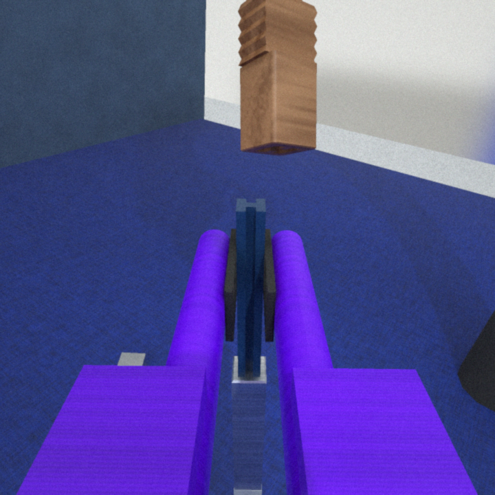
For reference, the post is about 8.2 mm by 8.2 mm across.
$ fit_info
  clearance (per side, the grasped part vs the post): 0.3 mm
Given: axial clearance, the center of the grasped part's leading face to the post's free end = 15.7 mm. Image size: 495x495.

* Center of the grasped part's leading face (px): (277, 150)
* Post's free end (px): (251, 204)
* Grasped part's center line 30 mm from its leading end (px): (277, 30)
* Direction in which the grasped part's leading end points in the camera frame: [0.01, 1.00, 0.08]
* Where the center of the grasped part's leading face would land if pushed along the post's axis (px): (275, 204)
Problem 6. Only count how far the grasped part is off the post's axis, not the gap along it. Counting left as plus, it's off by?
-6.8 mm
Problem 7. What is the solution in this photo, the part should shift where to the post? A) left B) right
A
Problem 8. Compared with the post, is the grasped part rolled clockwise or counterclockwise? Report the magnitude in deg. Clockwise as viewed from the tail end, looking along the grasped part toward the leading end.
Counterclockwise, 37°
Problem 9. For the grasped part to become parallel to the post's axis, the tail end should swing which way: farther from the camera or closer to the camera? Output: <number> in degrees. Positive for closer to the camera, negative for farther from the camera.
+28
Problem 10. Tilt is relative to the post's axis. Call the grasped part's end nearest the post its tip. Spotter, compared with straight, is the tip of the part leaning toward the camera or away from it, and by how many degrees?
Toward the camera, 28°
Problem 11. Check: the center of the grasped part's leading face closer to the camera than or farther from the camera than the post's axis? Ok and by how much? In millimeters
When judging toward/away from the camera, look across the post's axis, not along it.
Farther, 0.5 mm
